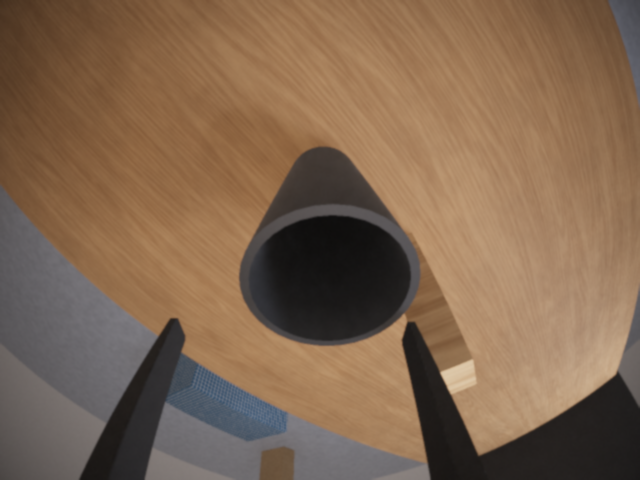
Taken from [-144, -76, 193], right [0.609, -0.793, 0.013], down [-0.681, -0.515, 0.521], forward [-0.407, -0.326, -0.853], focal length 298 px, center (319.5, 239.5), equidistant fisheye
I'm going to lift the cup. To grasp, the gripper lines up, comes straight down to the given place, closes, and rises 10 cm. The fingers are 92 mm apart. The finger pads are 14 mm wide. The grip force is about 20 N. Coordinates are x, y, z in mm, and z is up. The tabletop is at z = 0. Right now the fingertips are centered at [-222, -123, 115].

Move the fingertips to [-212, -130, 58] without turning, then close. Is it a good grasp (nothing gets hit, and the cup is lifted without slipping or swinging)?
Yes.

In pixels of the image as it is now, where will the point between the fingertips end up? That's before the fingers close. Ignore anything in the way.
[318, 247]

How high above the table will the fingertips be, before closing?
58 mm

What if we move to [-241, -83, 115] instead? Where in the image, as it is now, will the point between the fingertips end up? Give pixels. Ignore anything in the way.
[180, 314]

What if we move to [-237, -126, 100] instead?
[279, 327]

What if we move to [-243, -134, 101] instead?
[285, 343]

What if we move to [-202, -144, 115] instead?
[363, 328]

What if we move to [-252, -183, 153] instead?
[358, 465]

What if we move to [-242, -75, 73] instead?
[196, 247]

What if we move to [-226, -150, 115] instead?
[337, 362]

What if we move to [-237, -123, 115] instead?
[269, 351]
